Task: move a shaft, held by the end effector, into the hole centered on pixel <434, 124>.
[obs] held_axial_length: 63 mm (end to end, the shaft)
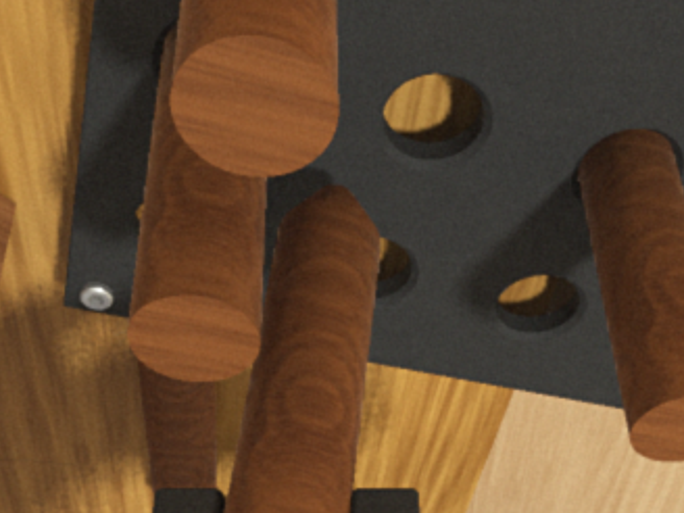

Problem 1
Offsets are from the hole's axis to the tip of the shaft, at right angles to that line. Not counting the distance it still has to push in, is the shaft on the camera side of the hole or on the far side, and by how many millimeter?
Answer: On the far side, 5.9 mm.
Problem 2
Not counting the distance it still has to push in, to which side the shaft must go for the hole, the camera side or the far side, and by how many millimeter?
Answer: To the camera side, 5.9 mm.
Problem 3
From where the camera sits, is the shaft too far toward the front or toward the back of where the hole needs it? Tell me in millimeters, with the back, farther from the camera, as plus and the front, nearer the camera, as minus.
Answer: +5.9 mm
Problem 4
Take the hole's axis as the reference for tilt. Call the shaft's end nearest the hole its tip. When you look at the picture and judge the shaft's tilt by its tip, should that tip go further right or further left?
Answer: The tip should go further left.
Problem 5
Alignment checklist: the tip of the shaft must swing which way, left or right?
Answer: left
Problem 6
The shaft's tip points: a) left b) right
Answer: b
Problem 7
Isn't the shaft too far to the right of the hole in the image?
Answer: No
